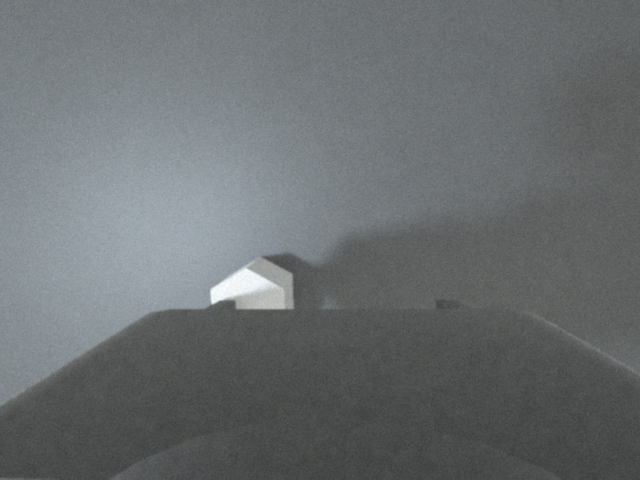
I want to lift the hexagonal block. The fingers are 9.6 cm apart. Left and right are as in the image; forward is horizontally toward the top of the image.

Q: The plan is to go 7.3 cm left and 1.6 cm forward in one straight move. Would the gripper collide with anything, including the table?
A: No.
